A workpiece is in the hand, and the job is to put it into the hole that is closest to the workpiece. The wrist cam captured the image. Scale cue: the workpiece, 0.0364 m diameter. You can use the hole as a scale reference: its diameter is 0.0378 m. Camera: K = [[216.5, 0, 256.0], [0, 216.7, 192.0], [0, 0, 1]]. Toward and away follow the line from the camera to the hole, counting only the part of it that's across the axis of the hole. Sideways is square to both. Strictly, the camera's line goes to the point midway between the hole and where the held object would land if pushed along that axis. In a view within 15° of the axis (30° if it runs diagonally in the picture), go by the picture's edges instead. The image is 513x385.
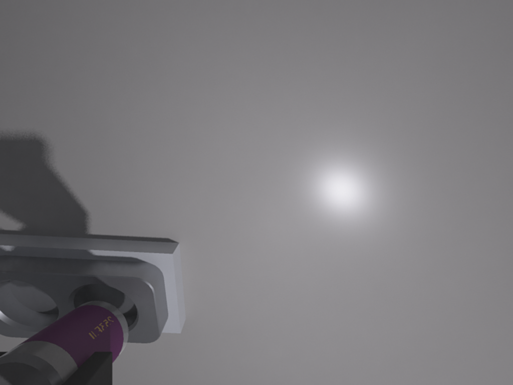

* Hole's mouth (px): [103, 311]
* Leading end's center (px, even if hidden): [99, 330]
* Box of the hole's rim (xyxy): [71, 286, 135, 333]
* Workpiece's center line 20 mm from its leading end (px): [69, 356]
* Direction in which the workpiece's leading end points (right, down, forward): [0.00, 0.00, 1.00]
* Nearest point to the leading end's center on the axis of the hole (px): [95, 321]
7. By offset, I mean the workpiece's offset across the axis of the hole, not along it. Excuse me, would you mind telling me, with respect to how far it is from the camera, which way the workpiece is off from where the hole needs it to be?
Too far from the camera
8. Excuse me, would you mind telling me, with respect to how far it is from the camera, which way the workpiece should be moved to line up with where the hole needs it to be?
Nearer the camera
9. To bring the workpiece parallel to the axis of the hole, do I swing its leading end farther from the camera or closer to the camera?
Closer
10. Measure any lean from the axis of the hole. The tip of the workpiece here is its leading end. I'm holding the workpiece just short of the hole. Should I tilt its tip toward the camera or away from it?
Toward the camera.
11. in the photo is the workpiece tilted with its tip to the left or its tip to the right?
right
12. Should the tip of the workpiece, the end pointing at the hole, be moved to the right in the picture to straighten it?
No
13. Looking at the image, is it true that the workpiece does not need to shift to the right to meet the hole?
Yes
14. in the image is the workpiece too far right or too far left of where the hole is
too far right
